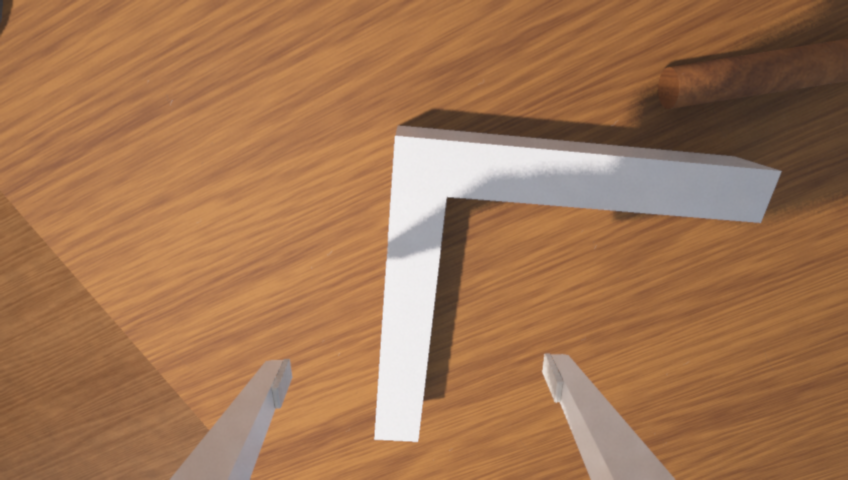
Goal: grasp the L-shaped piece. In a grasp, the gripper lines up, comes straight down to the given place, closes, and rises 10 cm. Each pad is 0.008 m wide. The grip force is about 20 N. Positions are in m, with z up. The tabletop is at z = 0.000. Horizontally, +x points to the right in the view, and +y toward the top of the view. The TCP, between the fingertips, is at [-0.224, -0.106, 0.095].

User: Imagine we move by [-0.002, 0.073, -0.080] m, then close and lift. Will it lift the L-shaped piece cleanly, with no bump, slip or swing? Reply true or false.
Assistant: false

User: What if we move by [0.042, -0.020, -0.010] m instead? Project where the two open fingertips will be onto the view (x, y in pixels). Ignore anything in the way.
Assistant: [416, 393] and [640, 388]

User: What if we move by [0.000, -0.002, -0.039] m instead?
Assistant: [315, 309] and [517, 305]
